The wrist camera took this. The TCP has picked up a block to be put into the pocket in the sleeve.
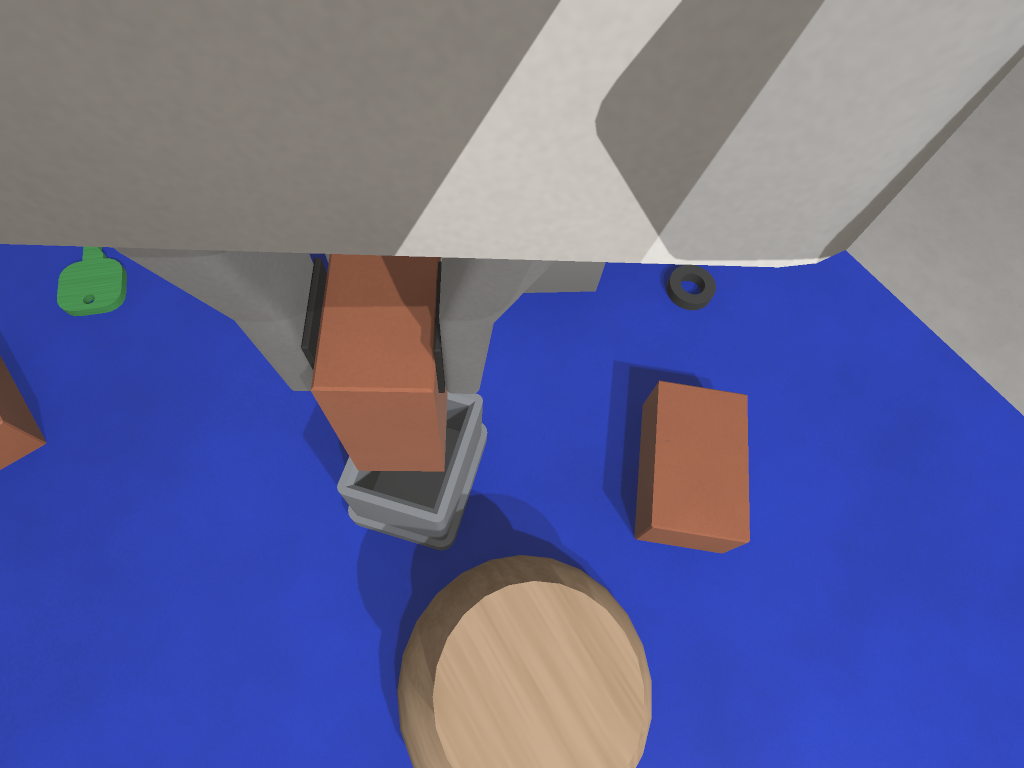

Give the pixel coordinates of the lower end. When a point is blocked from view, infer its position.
(405,415)
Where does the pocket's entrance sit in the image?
(412,442)
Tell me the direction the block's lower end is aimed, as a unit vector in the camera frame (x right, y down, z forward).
[-0.06, 0.41, 0.91]
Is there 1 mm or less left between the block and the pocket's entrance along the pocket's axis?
no
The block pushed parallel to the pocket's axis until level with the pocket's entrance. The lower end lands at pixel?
(412,442)
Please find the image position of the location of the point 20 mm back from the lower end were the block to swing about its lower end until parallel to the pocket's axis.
(396,382)
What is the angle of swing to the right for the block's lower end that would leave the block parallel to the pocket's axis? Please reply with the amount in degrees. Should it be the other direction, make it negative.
0
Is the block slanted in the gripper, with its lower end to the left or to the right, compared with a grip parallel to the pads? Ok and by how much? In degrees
0°
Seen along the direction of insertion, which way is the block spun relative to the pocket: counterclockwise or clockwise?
It's spun counterclockwise.
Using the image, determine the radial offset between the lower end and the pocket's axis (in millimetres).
0.1
